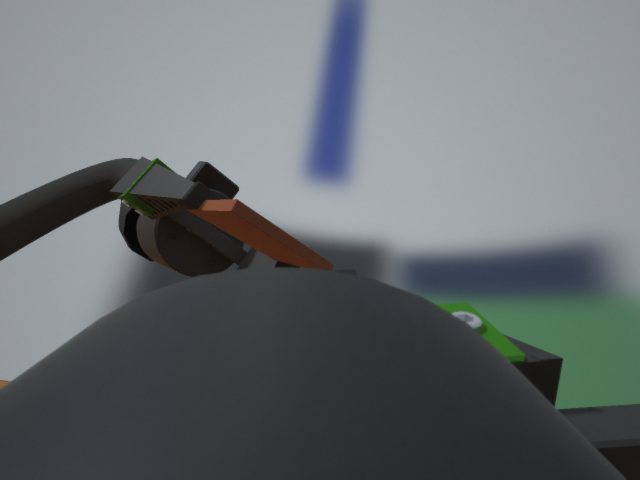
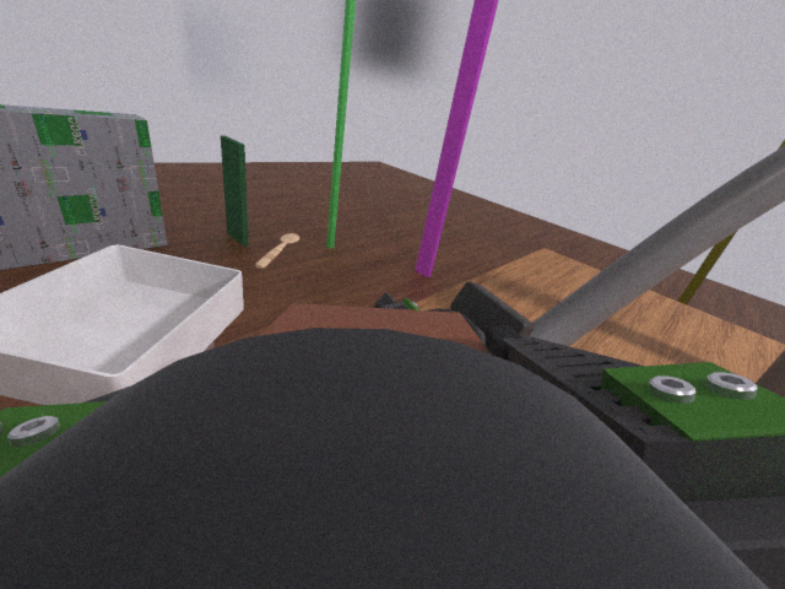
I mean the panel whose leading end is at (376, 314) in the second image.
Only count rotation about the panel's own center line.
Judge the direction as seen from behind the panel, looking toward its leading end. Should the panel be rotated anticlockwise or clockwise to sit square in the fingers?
Anticlockwise
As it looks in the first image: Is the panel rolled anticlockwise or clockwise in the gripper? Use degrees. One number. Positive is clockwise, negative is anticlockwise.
-7.3
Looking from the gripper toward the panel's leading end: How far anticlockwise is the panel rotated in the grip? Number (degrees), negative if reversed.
-7.3
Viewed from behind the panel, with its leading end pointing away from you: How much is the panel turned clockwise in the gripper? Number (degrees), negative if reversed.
7.3
